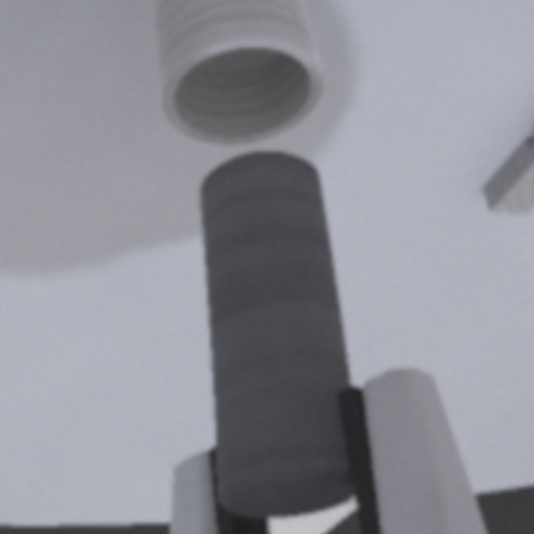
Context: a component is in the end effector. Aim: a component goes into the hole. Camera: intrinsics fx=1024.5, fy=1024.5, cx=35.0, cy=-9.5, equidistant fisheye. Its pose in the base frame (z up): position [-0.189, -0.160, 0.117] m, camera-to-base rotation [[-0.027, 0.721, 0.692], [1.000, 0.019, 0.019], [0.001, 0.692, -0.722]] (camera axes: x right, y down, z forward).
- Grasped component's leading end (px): [259, 182]
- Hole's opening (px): [243, 94]
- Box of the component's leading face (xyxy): [206, 150, 312, 212]
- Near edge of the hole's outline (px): [234, 48]
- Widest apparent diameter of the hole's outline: 139 px
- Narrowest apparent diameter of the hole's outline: 88 px
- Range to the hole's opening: 12.6 cm
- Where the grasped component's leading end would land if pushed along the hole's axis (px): [249, 121]
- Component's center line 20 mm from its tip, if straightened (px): [282, 329]
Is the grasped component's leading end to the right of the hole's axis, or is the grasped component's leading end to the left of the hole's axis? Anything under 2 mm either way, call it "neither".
neither
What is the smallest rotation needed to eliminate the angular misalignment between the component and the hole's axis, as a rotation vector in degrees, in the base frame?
[-2, -1, 0]
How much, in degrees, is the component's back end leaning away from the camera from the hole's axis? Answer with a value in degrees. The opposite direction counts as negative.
0
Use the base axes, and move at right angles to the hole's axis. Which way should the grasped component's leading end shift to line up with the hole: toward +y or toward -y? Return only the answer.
-y
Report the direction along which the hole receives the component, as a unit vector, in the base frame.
[0.00, 0.00, -1.00]
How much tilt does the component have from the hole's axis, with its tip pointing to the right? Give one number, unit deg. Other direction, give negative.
2
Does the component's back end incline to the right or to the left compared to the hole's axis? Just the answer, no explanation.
Left
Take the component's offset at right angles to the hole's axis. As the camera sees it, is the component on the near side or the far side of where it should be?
the far side
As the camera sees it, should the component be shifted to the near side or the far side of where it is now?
the near side
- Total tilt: 2°
